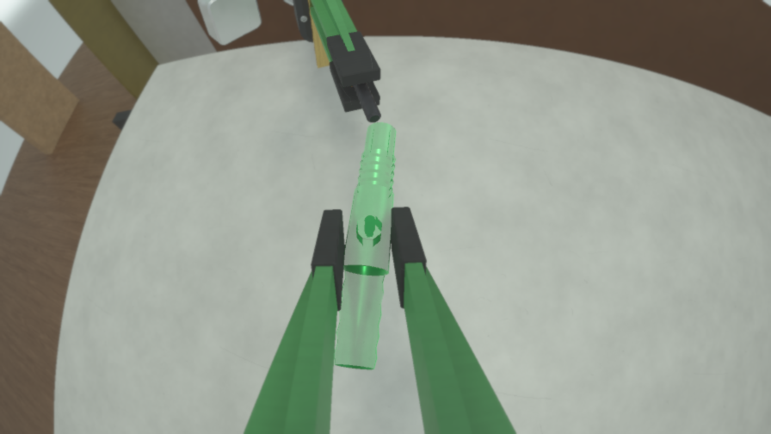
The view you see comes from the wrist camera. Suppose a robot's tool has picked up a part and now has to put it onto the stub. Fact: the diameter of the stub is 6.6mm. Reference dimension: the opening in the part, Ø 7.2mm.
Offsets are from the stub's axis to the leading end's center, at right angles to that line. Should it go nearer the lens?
Yes
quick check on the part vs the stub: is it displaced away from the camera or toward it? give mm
away from the camera, 3.0 mm
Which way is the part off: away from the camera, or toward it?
away
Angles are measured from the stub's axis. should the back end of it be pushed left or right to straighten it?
right
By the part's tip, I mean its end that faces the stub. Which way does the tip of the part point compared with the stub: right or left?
Right
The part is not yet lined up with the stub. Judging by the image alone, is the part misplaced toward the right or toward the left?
Toward the right
